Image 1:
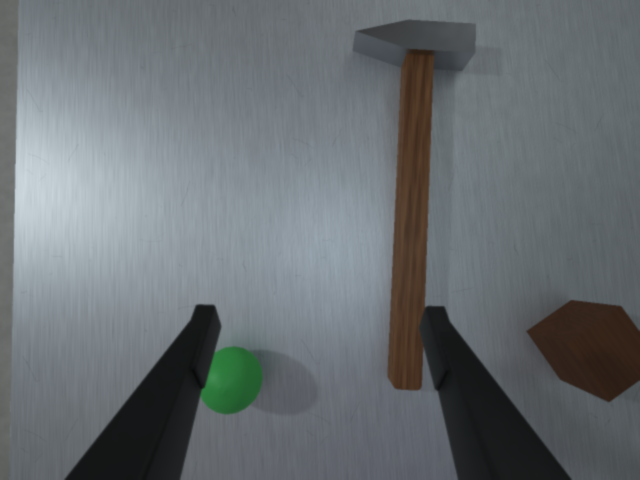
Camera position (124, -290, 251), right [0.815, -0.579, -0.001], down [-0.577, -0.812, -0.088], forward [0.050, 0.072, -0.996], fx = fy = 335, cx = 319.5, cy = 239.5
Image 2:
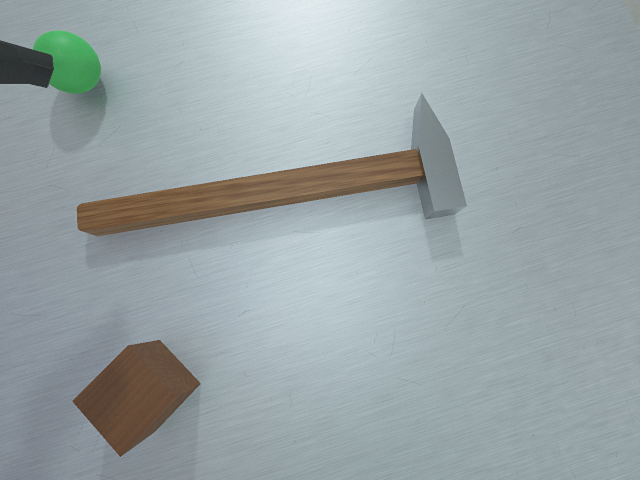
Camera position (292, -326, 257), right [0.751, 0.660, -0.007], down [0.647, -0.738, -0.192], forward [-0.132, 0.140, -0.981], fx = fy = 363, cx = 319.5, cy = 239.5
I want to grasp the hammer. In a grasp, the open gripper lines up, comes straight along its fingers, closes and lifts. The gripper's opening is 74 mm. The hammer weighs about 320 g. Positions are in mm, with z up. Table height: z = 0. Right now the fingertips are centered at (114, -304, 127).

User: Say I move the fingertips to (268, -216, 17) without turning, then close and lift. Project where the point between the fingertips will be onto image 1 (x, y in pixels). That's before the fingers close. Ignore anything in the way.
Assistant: (421, 73)

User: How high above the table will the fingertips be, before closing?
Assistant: 17 mm

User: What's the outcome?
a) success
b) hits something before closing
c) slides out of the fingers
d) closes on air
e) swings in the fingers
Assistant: a
